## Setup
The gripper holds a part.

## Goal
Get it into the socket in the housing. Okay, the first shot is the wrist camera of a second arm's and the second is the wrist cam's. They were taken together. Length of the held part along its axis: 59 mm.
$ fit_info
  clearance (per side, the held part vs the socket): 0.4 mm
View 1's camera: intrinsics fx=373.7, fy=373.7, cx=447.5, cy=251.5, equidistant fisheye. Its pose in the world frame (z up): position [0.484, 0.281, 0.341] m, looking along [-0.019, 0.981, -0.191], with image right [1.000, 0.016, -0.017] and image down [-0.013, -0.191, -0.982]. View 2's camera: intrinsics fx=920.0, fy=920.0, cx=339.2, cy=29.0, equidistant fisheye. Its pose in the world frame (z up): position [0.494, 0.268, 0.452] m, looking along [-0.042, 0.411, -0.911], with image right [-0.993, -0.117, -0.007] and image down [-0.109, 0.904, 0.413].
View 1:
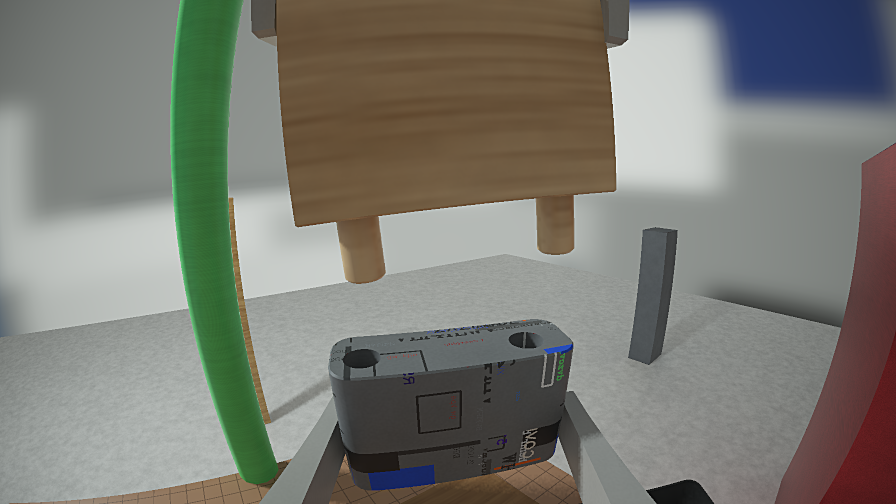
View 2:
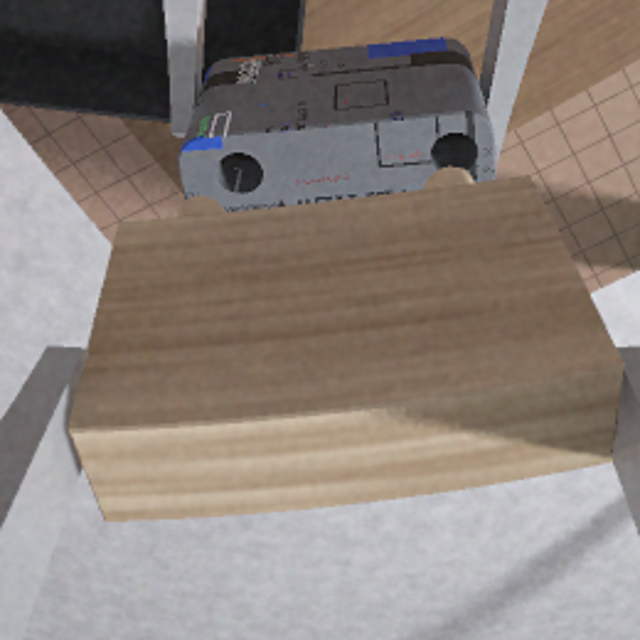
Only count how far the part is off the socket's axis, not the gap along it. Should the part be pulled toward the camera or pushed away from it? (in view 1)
pushed
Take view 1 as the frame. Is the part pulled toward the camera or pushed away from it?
pulled
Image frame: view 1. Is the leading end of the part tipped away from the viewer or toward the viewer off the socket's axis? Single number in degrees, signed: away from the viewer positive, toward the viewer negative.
1
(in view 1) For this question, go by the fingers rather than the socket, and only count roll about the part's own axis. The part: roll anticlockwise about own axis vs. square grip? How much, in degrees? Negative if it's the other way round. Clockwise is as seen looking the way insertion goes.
5
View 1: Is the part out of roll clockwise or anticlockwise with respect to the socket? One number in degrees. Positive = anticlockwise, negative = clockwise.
-1
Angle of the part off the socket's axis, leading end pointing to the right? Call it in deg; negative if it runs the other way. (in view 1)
4
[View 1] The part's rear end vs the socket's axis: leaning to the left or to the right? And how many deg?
4° left
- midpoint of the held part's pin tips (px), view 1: (466, 263)
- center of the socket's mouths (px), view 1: (447, 350)
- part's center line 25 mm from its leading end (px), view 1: (456, 144)
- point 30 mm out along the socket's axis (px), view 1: (445, 232)
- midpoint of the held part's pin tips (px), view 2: (325, 202)
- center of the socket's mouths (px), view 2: (346, 164)
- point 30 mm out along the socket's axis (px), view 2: (346, 250)
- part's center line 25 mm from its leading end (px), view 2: (334, 289)
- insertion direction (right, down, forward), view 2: [0.01, -0.36, 0.93]
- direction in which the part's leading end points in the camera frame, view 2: [-0.07, -0.35, 0.93]
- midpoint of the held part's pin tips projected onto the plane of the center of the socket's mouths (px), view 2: (327, 136)
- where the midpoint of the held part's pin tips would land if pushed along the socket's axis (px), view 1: (465, 362)
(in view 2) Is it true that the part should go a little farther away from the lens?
Yes
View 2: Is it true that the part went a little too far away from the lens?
No
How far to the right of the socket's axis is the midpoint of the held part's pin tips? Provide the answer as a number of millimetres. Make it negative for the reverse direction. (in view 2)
-4
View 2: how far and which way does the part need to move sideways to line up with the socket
4 mm right
